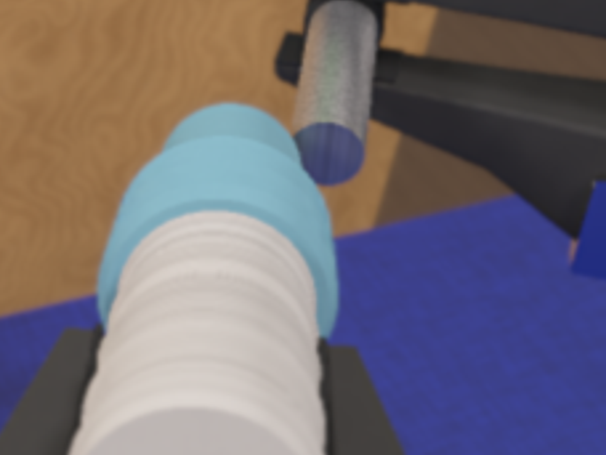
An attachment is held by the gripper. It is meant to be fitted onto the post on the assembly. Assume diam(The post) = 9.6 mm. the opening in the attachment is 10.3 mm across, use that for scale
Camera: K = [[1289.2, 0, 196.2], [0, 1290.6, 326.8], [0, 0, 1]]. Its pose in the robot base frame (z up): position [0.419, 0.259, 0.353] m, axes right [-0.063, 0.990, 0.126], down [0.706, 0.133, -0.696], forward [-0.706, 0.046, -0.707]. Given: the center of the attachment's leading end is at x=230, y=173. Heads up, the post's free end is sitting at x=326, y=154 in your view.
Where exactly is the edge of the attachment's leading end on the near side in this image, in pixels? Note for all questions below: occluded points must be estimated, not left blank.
x=240, y=104
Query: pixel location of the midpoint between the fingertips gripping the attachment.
x=208, y=365
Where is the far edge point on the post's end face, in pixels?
x=319, y=185
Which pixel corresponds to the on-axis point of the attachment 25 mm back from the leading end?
x=222, y=246
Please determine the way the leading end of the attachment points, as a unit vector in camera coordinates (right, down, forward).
[0.06, -0.42, 0.91]
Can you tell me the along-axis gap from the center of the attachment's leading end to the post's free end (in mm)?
2.8 mm
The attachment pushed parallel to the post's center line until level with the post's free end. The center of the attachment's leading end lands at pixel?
x=233, y=160
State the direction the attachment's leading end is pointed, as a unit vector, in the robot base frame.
[-0.94, 0.04, -0.34]
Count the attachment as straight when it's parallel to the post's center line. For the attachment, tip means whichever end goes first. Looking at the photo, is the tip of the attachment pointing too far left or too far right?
It's pointing too far left.
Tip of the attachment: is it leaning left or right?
Left.
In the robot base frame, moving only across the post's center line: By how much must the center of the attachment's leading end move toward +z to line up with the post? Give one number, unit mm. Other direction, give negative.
3.6
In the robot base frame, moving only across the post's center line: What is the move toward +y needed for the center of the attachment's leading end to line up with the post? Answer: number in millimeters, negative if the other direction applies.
11.1
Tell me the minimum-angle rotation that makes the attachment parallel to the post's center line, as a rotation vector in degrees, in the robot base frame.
[2, 18, -3]
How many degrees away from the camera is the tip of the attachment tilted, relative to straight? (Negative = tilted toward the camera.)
18°
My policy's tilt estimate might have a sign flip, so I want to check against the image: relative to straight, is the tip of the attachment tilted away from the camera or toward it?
The tip is tilted away from the camera.
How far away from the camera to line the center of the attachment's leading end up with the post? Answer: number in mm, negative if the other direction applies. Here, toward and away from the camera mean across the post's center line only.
-3.3
